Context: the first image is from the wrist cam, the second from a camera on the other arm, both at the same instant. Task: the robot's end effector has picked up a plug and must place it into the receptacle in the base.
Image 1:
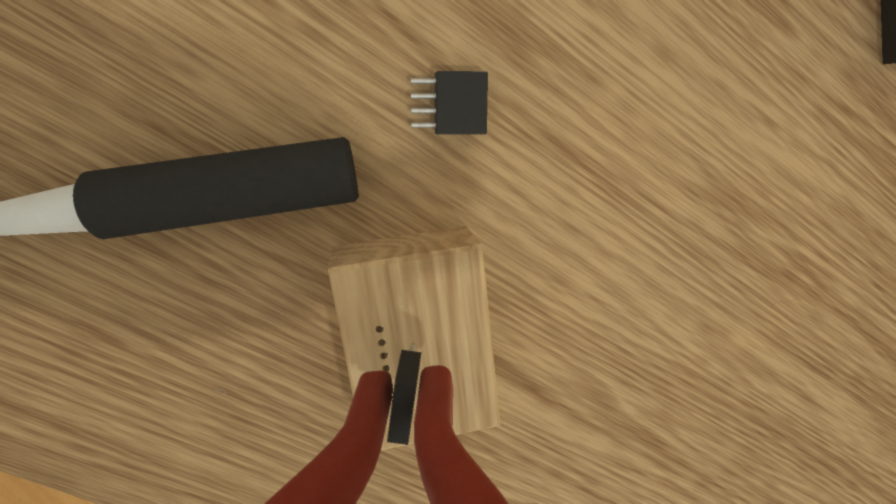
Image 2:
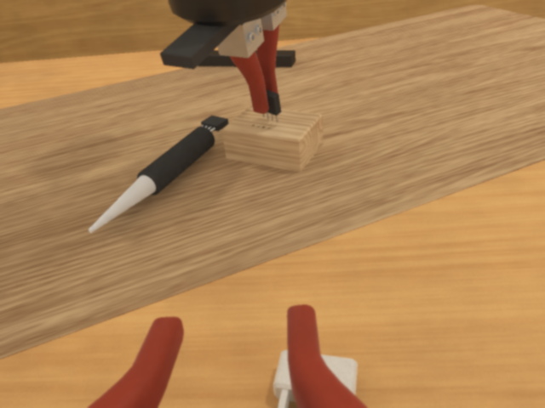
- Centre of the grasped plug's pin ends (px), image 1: [410, 364]
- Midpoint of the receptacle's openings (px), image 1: [383, 349]
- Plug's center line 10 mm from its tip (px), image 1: [405, 388]
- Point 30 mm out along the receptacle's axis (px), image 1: [388, 424]
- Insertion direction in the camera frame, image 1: [-0.16, -0.26, 0.95]
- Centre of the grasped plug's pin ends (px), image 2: [270, 119]
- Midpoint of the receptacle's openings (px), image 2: [260, 126]
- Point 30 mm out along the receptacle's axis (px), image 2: [255, 77]
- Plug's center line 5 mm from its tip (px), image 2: [269, 112]
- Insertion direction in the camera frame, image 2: [0.08, 0.81, 0.58]
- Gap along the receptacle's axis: 3 mm
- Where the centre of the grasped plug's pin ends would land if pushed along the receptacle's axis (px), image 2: [271, 123]
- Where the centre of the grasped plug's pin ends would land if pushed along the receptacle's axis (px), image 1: [409, 359]

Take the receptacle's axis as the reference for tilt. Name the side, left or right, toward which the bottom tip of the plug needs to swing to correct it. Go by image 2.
left

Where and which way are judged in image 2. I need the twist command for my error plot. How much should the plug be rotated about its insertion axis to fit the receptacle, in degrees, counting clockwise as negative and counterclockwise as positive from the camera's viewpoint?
15°

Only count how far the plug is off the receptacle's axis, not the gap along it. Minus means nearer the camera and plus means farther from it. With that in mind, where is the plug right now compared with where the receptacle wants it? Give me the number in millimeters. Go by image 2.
+3 mm

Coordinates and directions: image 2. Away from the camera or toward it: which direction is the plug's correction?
Toward the camera.

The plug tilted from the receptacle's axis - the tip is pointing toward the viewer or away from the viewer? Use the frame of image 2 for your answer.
Away

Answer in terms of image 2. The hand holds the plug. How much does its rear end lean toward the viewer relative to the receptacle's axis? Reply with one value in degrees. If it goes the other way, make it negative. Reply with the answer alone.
10

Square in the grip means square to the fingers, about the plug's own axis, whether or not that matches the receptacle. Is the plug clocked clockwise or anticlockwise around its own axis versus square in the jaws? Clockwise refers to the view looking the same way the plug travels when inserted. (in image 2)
Clockwise

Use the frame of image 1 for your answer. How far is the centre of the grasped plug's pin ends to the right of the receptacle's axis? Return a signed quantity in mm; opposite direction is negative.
6

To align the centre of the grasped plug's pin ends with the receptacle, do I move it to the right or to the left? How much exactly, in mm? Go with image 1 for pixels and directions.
Left, 6 mm
